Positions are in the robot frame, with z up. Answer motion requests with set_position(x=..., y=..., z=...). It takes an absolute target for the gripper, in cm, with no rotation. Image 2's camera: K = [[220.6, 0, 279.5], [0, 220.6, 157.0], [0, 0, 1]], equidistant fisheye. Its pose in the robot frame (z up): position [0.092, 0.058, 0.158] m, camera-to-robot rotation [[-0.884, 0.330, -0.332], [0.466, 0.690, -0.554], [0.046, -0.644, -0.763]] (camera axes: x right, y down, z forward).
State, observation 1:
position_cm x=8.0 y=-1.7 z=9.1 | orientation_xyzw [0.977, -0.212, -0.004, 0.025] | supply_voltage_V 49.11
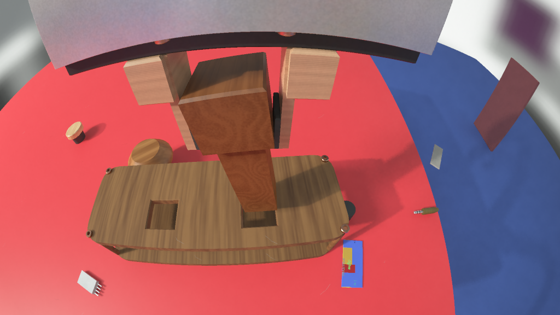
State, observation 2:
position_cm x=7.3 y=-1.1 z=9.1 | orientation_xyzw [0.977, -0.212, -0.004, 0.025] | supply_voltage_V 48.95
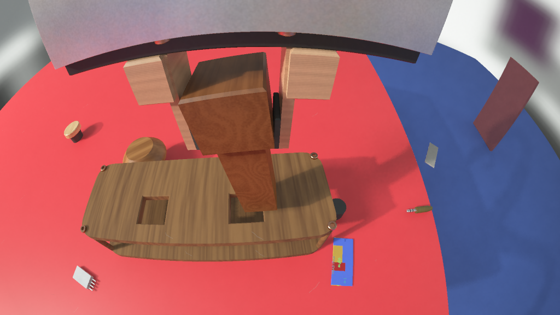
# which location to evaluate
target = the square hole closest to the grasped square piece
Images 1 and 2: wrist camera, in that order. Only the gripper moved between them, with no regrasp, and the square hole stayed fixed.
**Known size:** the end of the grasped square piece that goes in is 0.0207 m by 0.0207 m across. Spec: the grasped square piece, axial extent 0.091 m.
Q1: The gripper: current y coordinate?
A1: -1.1
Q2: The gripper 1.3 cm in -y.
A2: set_position(x=7.3, y=-2.4, z=9.1)
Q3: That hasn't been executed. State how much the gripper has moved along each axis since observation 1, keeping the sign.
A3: x=-0.7 y=0.6 z=0.0
